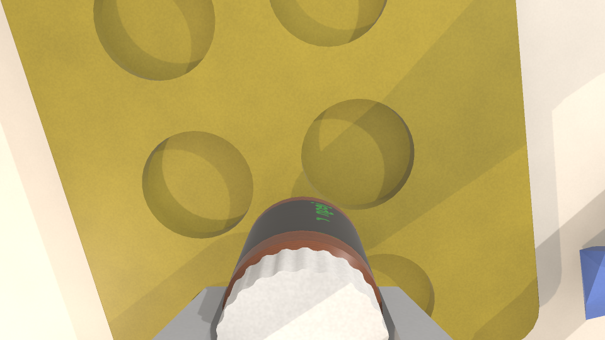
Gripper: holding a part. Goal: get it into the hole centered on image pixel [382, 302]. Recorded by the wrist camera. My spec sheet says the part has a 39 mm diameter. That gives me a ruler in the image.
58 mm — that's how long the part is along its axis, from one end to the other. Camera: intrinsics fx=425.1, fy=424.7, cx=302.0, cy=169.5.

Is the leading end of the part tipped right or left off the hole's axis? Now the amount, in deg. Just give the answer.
0.0°
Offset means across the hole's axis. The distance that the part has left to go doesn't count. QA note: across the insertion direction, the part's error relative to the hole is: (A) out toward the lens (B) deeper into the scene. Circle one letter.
A
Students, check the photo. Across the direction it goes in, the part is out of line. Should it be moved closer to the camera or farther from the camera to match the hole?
Farther
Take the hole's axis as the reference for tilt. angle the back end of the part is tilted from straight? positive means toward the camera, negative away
+2.3°
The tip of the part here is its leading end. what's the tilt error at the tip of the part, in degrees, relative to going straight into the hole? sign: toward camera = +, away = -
-2.3°
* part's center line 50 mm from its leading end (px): (302, 331)
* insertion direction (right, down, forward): [0.00, -0.22, 0.97]
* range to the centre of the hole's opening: 17.6 cm
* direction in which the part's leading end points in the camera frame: [0.01, -0.19, 0.98]
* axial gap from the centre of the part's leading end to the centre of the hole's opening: 13.7 mm
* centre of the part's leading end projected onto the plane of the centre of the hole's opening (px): (303, 235)
